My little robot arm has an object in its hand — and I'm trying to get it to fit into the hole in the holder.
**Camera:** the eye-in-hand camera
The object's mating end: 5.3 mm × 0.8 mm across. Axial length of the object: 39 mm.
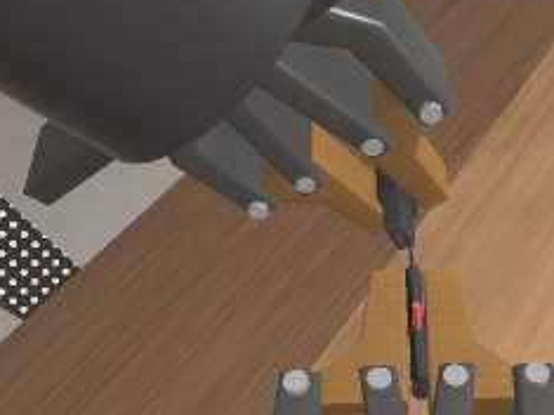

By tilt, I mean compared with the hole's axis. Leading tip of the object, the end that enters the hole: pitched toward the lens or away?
Away

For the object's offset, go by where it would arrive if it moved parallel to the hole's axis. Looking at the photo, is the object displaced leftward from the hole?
No

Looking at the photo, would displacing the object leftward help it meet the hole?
Yes
